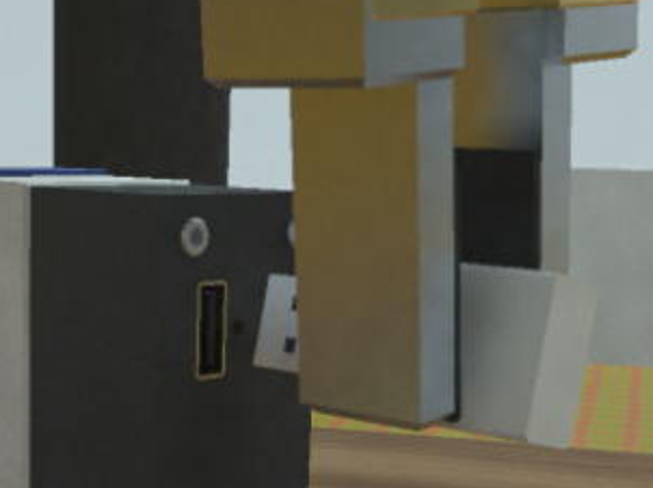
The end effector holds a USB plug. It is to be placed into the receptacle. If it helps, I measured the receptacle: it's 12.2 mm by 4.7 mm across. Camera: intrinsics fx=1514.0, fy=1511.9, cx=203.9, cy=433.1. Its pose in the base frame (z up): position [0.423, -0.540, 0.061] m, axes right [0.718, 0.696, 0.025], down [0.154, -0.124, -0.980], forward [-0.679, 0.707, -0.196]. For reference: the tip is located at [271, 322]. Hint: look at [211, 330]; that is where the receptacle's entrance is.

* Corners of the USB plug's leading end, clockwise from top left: [268, 273], [290, 279], [274, 370], [251, 366]
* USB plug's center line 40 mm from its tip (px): [542, 360]
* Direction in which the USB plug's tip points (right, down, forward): [-0.72, -0.15, 0.68]
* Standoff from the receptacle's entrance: 11.7 mm
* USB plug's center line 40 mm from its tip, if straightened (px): [542, 360]
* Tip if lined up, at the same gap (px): [276, 339]
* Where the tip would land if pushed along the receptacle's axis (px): [205, 313]
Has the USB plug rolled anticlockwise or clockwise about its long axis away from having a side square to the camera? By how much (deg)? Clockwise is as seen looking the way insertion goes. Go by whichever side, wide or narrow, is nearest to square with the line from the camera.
Clockwise, 4°
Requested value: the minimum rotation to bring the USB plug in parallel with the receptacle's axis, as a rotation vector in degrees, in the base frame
[0, 0, 0]
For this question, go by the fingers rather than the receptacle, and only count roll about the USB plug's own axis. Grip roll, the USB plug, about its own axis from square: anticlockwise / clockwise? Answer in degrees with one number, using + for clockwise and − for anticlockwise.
19
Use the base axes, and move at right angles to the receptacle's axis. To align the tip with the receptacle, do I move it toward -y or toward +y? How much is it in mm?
+y, 1.1 mm
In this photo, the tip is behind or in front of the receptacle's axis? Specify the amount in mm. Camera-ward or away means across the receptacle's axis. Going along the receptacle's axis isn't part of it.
In front, 1.5 mm
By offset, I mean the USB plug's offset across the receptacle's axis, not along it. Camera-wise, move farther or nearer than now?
Farther
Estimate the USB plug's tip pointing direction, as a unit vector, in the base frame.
[-1.00, 0.00, 0.00]
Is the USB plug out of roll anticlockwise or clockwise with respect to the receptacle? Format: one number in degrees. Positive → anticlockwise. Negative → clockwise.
-13
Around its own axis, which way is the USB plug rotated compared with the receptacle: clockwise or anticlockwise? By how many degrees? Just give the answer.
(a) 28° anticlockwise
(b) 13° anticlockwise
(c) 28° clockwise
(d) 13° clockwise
d
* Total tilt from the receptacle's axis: 0°
